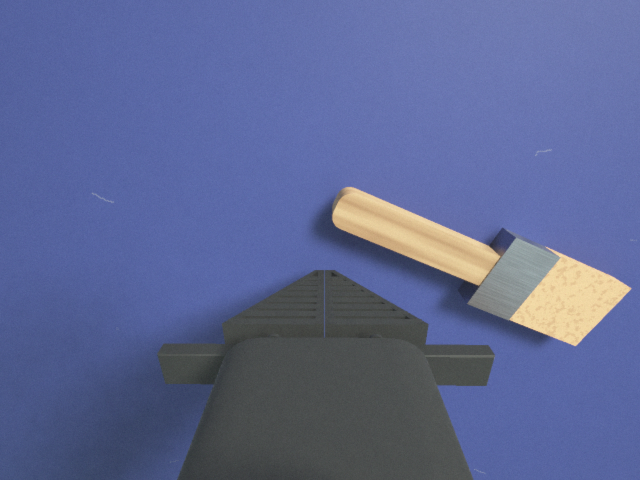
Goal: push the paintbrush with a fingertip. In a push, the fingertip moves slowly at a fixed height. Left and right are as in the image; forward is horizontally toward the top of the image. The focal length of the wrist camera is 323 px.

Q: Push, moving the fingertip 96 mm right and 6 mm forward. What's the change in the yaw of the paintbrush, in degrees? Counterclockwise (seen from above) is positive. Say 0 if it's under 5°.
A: 0
